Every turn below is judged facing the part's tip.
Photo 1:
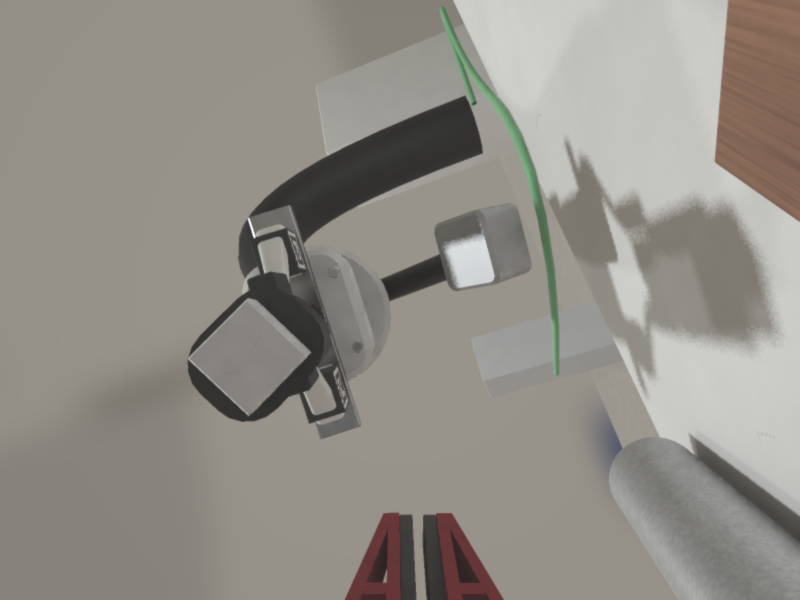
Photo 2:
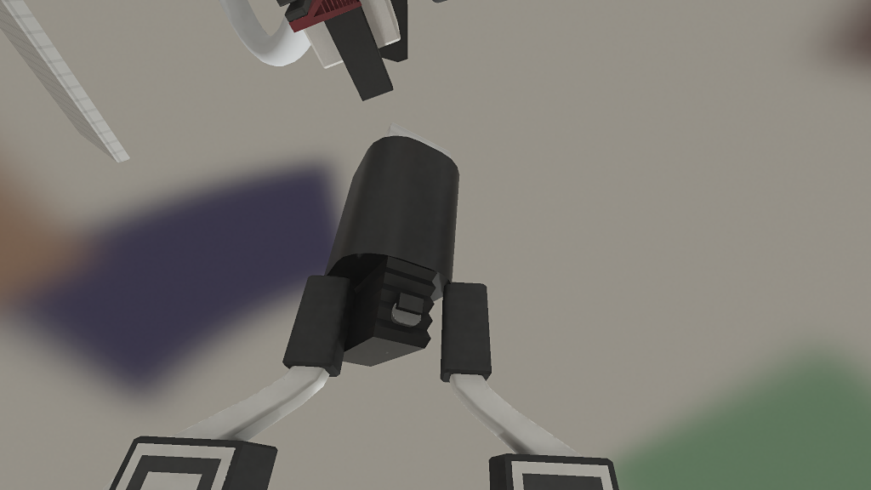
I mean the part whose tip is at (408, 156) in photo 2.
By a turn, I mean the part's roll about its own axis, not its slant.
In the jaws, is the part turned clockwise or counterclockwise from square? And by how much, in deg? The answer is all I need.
Counterclockwise, 28.3°
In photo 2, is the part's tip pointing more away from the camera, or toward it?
Away
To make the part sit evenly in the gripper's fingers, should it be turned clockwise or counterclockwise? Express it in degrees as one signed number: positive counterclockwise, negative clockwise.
-28.3
